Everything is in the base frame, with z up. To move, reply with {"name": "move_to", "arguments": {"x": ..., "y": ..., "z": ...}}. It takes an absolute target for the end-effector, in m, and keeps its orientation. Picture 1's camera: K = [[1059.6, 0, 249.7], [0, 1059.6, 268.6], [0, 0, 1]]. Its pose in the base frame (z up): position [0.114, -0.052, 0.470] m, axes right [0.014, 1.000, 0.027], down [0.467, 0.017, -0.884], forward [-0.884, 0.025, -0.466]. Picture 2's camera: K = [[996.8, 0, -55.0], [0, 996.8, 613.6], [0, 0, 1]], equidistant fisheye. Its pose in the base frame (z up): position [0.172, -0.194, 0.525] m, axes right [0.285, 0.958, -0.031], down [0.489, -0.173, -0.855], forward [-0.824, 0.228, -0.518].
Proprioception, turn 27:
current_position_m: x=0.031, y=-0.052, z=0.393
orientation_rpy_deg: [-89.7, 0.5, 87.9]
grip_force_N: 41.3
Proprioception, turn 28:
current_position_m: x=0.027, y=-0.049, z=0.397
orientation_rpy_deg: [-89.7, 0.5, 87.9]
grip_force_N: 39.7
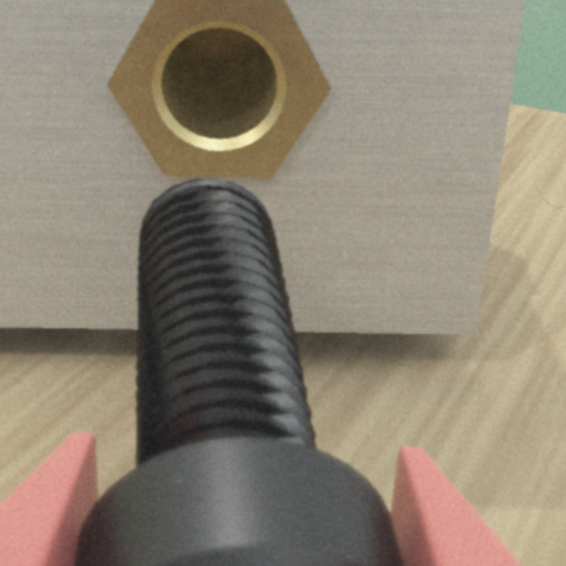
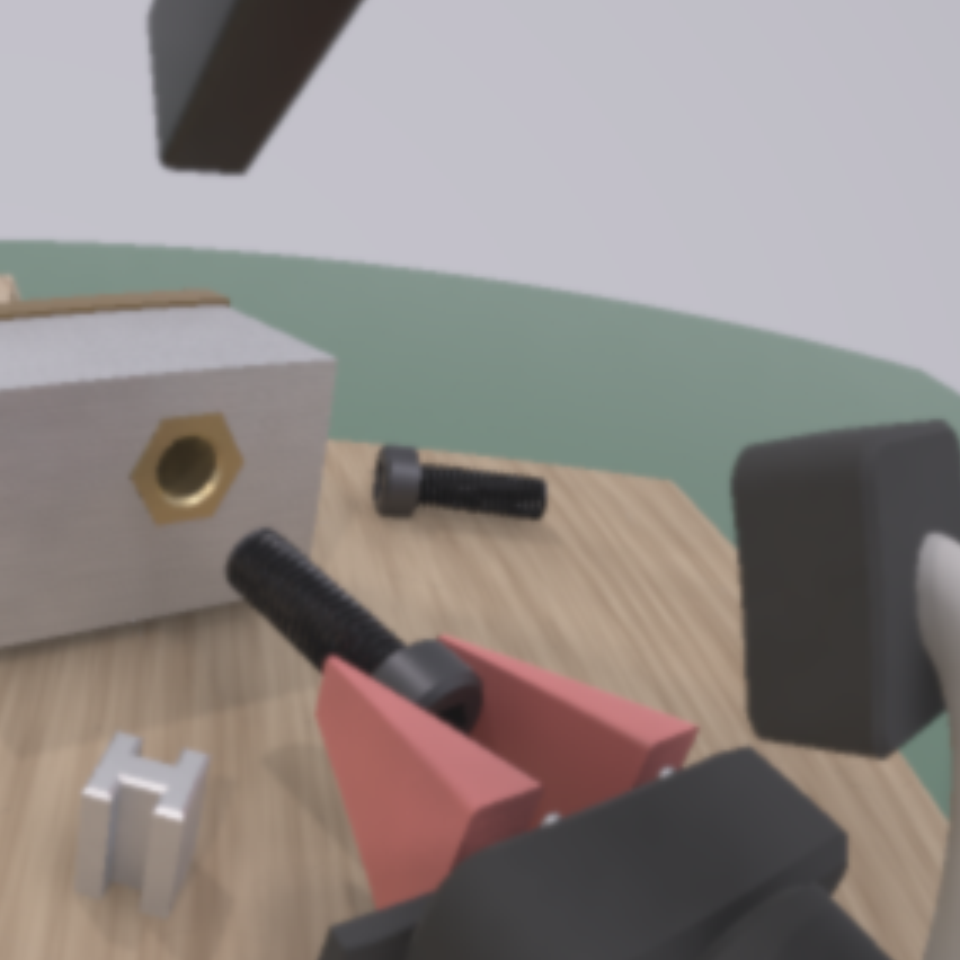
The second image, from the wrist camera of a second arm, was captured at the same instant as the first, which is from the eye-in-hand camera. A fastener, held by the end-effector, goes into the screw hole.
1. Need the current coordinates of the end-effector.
x=0.027, y=-0.049, z=0.397
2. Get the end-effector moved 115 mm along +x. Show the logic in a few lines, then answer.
Now at x=0.027, y=-0.049, z=0.397
Move by x=0.115, y=0.000, z=0.000
x: 0.027 + 0.115 = 0.142
y: -0.049 + 0.000 = -0.049
z: 0.397 + 0.000 = 0.397
Final answer: {"name": "move_to", "arguments": {"x": 0.142, "y": -0.049, "z": 0.397}}
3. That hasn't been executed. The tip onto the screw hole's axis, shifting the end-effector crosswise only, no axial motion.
{"name": "move_to", "arguments": {"x": 0.027, "y": -0.048, "z": 0.406}}
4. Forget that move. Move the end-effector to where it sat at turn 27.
{"name": "move_to", "arguments": {"x": 0.031, "y": -0.052, "z": 0.393}}
